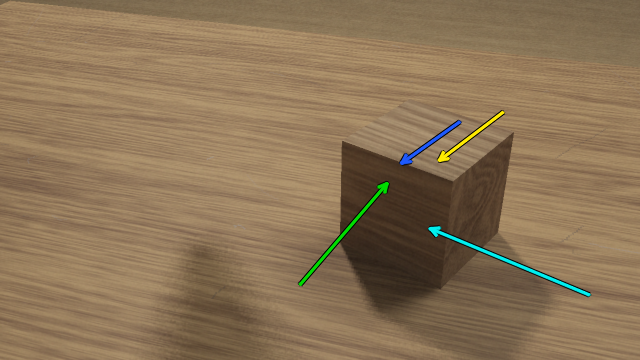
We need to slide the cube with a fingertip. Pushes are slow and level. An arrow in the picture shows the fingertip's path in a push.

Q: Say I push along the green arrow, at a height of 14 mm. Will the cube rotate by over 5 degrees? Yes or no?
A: Yes
